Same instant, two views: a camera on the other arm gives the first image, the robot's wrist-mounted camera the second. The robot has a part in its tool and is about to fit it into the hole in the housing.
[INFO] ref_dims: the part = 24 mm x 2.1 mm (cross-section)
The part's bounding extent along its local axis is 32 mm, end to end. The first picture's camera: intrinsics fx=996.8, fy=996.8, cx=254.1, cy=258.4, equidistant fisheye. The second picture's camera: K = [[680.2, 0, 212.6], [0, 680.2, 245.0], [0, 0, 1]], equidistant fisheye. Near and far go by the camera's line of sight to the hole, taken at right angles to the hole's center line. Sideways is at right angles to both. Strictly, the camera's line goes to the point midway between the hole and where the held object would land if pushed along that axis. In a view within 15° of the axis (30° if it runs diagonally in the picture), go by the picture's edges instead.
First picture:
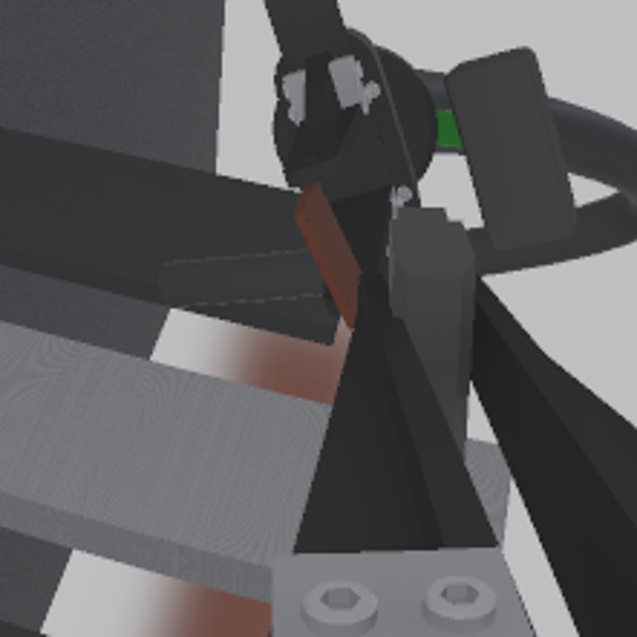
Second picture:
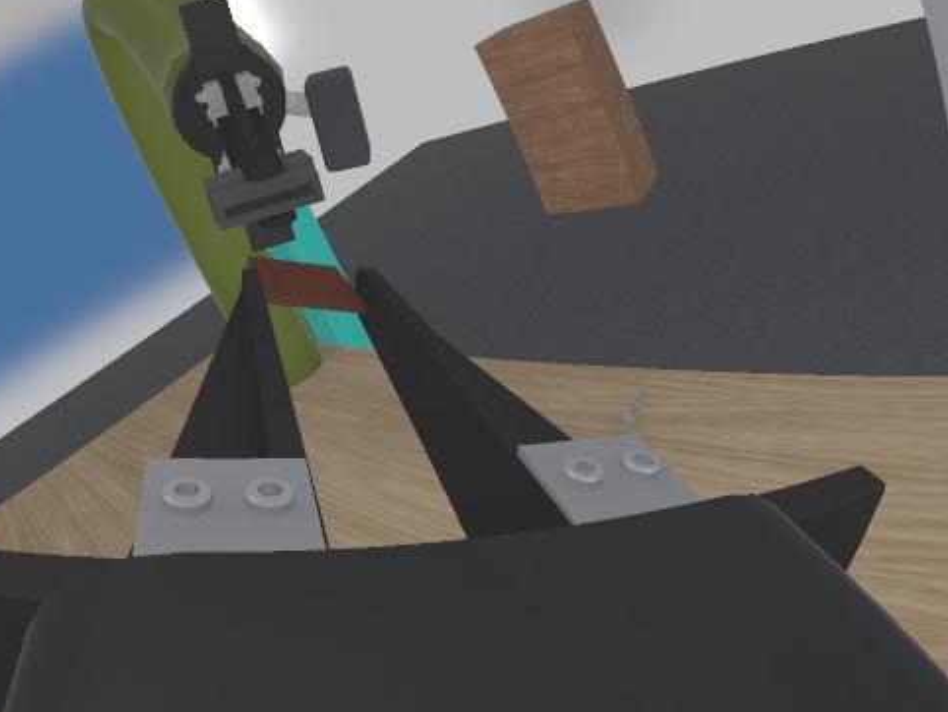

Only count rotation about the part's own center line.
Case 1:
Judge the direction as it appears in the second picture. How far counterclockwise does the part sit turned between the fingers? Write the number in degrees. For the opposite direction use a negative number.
-8

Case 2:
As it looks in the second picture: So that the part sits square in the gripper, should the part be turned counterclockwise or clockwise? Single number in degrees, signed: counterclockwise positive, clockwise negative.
8
